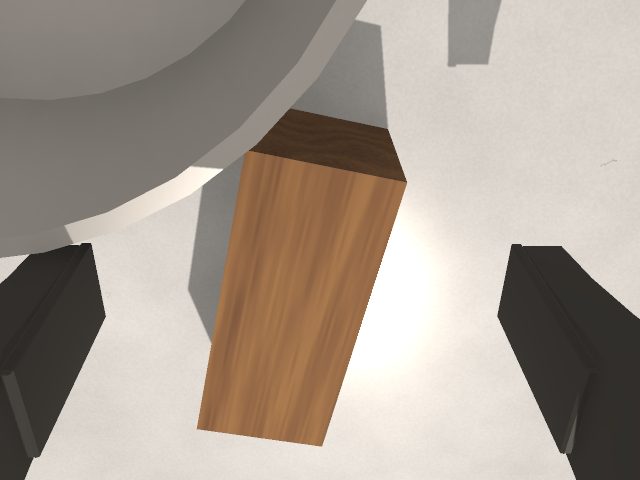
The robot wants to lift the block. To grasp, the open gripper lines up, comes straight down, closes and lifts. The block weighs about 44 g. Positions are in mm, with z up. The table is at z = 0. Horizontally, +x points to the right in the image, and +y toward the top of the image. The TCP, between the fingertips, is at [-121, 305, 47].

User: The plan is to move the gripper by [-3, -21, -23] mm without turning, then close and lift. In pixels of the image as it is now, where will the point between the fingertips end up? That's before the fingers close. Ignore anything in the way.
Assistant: [291, 301]

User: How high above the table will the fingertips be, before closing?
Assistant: 24 mm

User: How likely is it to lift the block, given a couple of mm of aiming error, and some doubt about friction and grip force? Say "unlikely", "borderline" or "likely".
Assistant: likely

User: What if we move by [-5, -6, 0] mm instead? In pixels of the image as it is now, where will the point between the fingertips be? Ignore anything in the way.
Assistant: [276, 308]

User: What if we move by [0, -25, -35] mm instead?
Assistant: [304, 287]

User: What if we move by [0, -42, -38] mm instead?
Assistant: [305, 333]

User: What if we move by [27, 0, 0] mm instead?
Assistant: [449, 278]

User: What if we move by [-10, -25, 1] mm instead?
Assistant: [256, 385]

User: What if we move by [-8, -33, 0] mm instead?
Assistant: [265, 413]

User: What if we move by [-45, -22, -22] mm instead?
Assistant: [109, 310]

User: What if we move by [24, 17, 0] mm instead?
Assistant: [445, 194]
